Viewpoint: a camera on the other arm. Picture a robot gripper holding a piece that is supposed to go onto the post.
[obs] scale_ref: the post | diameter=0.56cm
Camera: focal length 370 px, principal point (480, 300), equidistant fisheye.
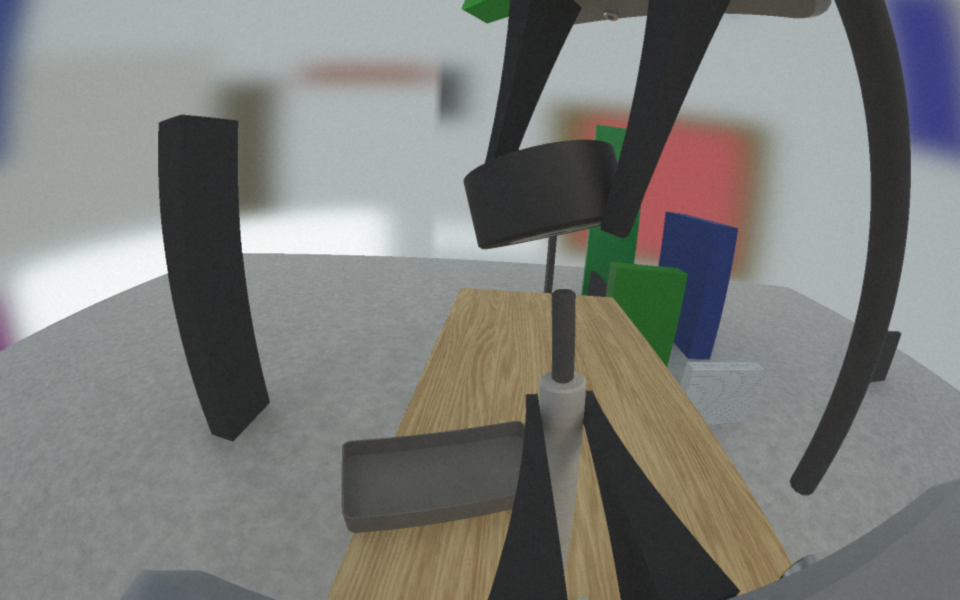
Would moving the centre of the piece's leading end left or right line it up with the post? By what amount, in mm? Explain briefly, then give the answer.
Leading end at (555, 233), post at (563, 291)
Gap along the axis ≈ 12.7 mm
Pushed straight on, it lands at (556, 287)
Its miss has a component of 7.1 px left
Scale that way ≈ 4.3 px/mm
Offset = 7.1 / 4.3 = 1.7 mm
Answer: right, 1.7 mm
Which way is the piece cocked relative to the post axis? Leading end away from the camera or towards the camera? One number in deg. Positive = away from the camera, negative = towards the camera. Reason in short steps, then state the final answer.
If it were straight, the piece would be seen about 84° from end-on
It's seen about 92° from end-on
Its rear end leans 92 - 84 = 8° away from the camera, so its leading end points towards the camera
Answer: -8
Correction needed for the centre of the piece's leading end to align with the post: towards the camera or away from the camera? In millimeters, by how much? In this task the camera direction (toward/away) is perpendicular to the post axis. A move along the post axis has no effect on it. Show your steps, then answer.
Leading end at (555, 233), post at (563, 291)
Gap along the axis ≈ 12.7 mm
Pushed straight on, it lands at (556, 287)
Its miss has a component of 3.6 px away from the camera
Scale that way ≈ 1.1 px/mm
Offset = 3.6 / 1.1 = 3.3 mm
Answer: towards, 3.3 mm
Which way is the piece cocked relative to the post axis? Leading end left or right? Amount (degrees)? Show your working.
Leading end at (555, 233)
10 mm back along its center line: (545, 191)
If it were straight, that would be at (553, 189)
The difference has a component of 8.2 px left
At about 4.38 px/mm, that's 8.2 / 4.38 = 1.9 mm
Its rear end leans asin(1.9 / 10) = 11° that way, so its leading end points right
Answer: right, 11 deg
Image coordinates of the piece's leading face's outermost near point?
(551, 230)
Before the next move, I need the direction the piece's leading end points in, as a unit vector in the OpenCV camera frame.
[0.22, 0.97, 0.09]
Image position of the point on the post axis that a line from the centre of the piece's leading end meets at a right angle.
(562, 235)
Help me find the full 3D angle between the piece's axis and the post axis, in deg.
14 deg
